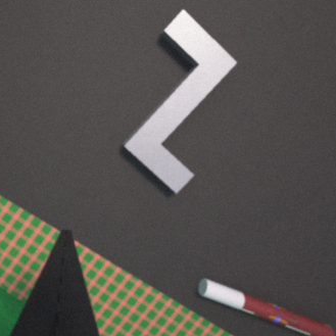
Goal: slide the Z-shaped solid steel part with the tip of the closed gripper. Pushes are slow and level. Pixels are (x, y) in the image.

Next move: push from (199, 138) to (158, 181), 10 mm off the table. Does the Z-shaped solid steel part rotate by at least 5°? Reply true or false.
true
